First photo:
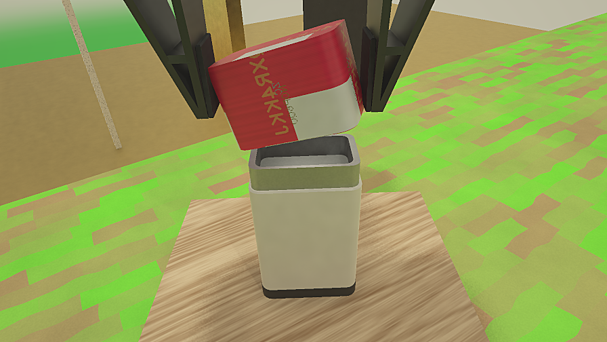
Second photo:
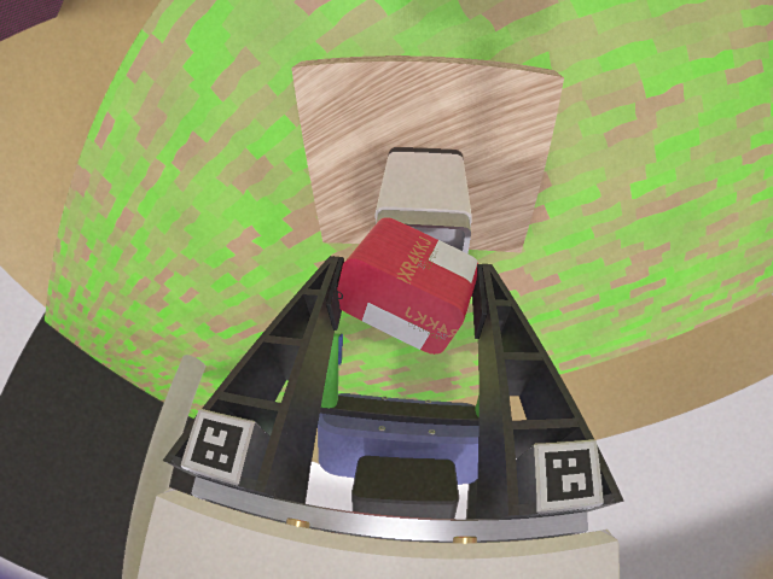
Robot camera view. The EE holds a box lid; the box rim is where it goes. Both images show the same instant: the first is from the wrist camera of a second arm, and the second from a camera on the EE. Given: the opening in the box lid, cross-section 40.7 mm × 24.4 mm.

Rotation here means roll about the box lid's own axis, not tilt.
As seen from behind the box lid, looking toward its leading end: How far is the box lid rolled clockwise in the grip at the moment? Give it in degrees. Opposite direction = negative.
17
